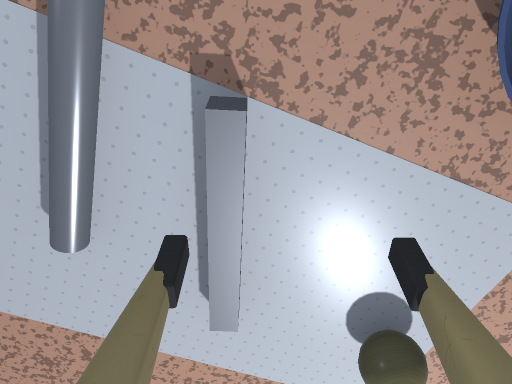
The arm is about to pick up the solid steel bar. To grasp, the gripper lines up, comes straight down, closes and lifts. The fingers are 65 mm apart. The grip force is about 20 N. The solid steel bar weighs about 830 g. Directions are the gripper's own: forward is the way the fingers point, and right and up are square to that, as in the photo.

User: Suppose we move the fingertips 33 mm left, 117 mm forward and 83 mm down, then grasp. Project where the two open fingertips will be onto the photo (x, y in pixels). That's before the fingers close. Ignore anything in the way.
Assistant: [180, 230] and [271, 231]

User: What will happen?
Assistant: It's held firmly, and lifts cleanly.
